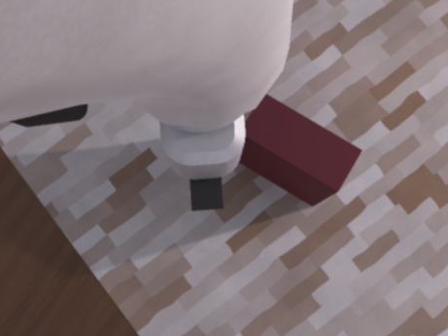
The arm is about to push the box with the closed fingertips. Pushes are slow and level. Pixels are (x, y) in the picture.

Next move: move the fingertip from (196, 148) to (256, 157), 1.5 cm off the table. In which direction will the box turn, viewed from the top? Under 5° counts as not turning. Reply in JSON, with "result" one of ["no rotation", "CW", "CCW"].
{"result": "no rotation"}
